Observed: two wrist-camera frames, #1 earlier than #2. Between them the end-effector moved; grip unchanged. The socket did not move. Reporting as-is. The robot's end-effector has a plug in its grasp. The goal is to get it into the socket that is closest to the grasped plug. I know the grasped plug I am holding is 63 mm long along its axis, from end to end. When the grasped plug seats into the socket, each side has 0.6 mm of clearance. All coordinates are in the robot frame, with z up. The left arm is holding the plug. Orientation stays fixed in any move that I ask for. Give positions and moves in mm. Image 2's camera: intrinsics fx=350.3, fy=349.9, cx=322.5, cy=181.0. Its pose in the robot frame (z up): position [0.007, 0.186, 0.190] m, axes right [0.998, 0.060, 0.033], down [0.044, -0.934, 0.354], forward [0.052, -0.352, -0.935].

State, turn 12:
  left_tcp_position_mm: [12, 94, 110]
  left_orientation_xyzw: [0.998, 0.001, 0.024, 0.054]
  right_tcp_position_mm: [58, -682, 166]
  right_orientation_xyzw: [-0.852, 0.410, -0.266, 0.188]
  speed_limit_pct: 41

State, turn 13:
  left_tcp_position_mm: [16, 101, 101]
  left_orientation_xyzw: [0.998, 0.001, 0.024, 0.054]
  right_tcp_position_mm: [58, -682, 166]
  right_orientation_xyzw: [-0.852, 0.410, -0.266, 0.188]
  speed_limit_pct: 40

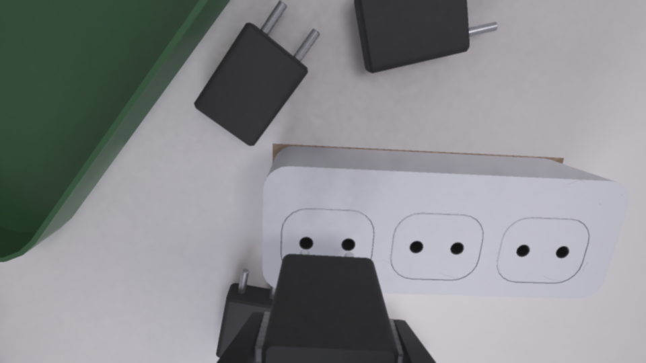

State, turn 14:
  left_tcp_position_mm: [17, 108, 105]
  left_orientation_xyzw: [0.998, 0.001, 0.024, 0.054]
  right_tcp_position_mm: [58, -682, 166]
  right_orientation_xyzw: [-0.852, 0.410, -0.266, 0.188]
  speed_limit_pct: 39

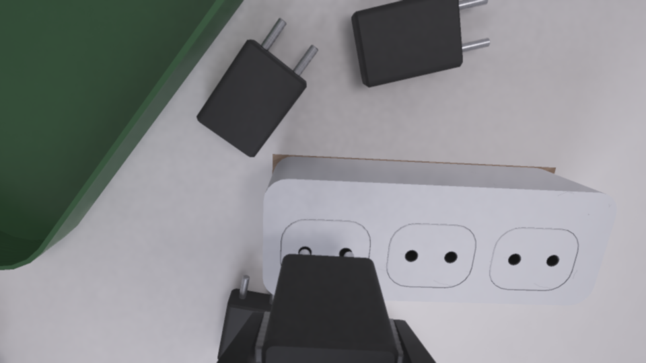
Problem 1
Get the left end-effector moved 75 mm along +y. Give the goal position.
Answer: [17, 183, 105]
